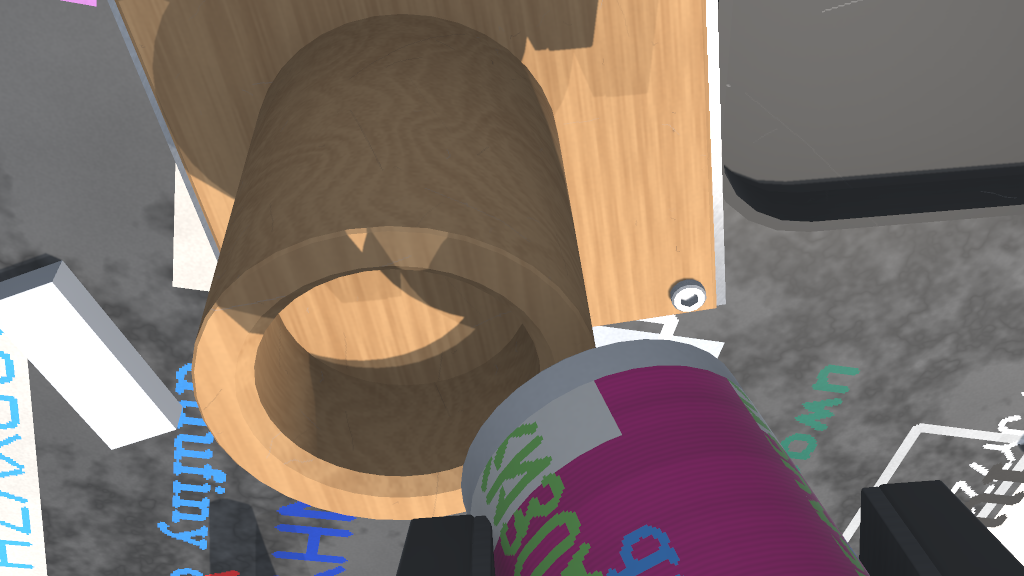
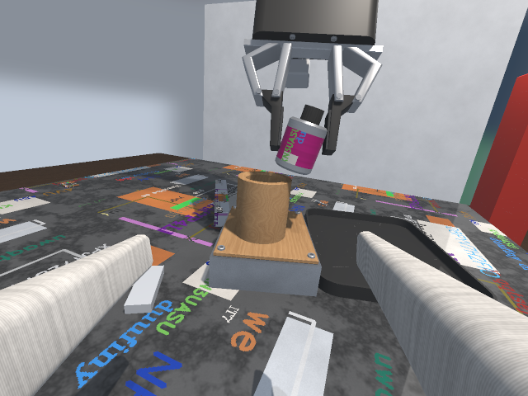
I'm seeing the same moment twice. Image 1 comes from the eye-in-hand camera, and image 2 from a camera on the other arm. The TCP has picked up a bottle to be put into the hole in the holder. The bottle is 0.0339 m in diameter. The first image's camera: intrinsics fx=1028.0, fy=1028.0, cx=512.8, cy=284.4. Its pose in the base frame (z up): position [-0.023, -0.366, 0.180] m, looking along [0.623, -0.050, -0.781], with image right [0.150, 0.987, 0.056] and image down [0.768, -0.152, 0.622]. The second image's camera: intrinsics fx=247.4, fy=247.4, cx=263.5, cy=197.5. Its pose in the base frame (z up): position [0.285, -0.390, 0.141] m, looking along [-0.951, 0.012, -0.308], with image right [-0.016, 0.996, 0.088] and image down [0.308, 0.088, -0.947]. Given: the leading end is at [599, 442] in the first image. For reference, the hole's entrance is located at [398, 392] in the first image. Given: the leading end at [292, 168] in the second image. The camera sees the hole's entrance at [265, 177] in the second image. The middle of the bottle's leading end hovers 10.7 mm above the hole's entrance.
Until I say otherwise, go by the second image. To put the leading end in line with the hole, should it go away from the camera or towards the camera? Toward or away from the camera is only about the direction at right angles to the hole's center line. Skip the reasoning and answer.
Away
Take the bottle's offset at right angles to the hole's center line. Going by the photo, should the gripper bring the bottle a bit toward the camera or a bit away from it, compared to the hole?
A bit away from the camera, 1 mm.
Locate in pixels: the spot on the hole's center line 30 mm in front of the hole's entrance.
[268, 143]
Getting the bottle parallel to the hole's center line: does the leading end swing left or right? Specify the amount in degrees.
13° right
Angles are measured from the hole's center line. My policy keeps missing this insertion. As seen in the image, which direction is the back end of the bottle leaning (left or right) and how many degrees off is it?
Right, 13 degrees
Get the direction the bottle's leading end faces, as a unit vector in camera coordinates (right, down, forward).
[-0.31, 0.89, 0.32]
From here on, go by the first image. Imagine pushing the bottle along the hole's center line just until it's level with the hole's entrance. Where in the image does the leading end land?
[588, 378]
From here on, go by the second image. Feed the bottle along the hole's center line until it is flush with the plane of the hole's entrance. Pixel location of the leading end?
[290, 179]
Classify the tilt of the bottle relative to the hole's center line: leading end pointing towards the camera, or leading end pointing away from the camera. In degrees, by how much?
1° away
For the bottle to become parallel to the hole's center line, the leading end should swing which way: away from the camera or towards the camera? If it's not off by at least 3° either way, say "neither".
neither
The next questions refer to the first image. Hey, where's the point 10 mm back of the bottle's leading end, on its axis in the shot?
[631, 508]
